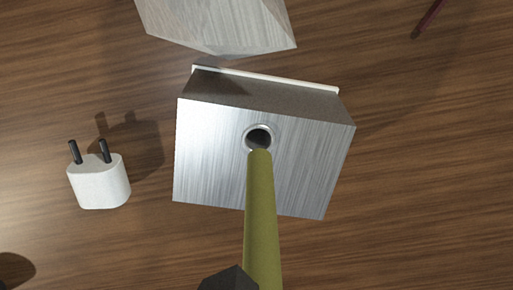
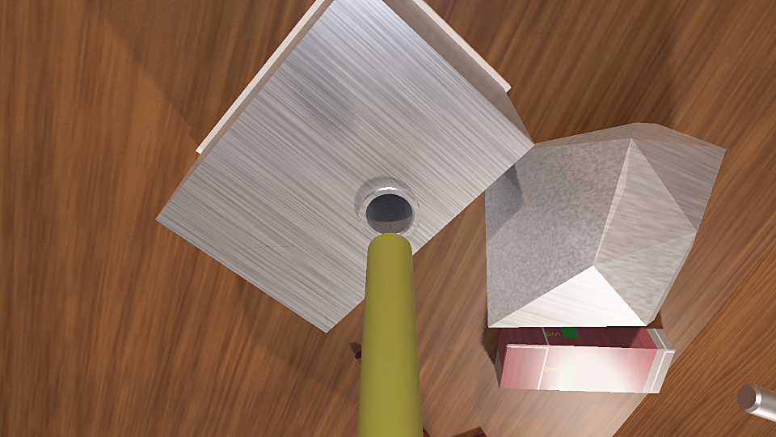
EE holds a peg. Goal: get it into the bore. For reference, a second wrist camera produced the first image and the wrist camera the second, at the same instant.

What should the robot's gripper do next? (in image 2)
It's lined up and straight, so slide it straight in.
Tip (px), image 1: [259, 158]
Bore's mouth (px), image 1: [258, 140]
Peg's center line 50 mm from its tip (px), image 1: [261, 247]
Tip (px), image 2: [389, 251]
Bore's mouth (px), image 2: [389, 215]
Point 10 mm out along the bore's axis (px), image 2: [389, 235]
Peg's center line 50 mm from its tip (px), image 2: [389, 414]
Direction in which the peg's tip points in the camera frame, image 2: [0.00, -0.50, 0.87]
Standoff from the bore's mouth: 16.9 mm
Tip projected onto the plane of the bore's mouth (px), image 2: [389, 217]
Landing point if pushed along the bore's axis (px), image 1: [259, 139]
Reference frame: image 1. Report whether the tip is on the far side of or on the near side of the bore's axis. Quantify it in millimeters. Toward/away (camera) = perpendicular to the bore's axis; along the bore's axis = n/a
Near side, 0.4 mm
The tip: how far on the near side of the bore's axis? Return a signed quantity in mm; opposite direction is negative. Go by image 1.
0.4
